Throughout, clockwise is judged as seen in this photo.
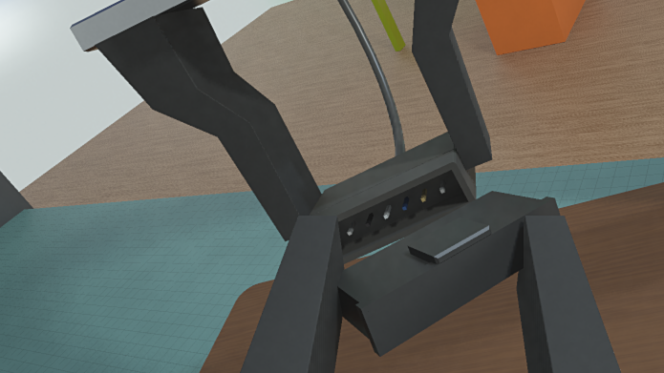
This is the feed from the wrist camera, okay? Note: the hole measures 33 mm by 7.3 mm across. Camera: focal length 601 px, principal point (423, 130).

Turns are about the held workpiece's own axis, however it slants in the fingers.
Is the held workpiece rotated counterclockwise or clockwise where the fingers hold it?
Counterclockwise

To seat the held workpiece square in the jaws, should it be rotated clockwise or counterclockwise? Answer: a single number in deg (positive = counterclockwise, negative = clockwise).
-21.5
